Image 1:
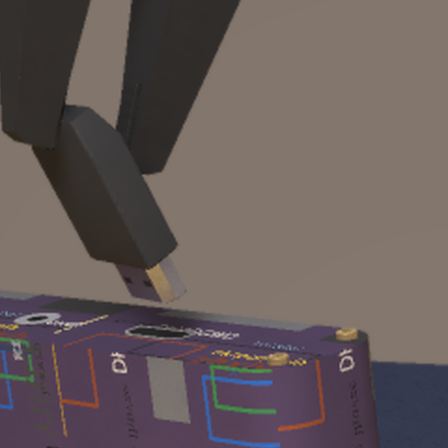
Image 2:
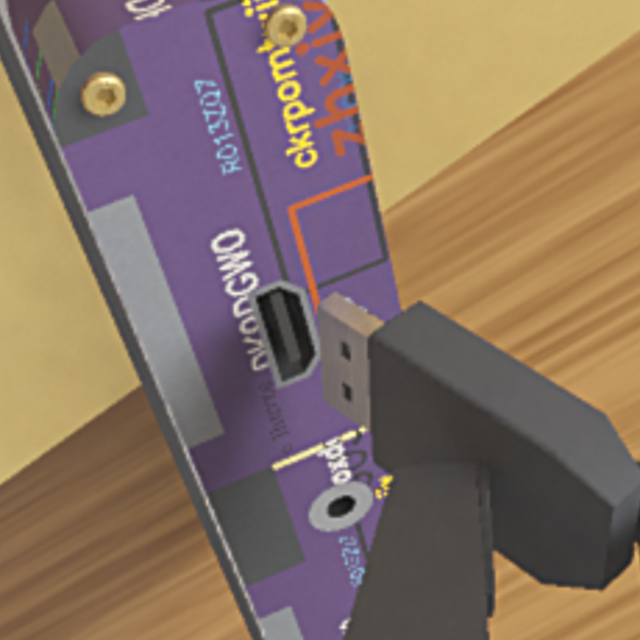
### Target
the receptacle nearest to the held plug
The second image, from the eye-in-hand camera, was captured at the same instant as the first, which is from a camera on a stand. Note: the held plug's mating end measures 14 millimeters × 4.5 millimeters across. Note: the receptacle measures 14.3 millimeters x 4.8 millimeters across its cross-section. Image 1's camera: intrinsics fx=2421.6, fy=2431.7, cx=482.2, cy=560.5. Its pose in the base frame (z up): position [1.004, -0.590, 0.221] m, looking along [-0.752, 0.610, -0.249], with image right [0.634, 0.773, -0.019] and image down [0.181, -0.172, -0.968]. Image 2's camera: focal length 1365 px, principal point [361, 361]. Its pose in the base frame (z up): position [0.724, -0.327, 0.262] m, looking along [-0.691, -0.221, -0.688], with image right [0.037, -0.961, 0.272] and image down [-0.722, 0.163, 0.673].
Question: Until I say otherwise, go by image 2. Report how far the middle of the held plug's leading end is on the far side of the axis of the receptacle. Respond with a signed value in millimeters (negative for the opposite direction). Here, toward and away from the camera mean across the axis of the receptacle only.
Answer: -3.9
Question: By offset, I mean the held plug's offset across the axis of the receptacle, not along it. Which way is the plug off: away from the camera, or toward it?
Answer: toward
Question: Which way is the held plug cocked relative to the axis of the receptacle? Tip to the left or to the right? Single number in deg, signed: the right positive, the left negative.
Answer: -22
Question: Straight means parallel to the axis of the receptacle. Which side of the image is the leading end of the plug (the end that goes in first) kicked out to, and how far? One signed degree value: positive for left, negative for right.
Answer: 22°
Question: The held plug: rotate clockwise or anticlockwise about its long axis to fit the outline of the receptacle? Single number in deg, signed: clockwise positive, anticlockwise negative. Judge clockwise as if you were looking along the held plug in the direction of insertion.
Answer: -9
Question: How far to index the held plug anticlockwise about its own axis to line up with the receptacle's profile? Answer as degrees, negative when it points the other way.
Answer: 9
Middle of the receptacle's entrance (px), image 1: [157, 333]
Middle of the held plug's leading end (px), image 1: [156, 293]
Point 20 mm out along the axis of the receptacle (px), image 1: [144, 227]
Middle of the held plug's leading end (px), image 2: [333, 342]
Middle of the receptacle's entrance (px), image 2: [288, 332]
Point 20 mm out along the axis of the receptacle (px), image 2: [352, 452]
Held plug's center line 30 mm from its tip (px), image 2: [550, 487]
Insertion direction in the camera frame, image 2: [-0.37, -0.64, 0.68]
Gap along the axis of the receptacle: 8.6 mm
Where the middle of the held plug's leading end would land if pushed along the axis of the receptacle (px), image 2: [306, 294]
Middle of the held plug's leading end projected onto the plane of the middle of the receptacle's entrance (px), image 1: [162, 339]
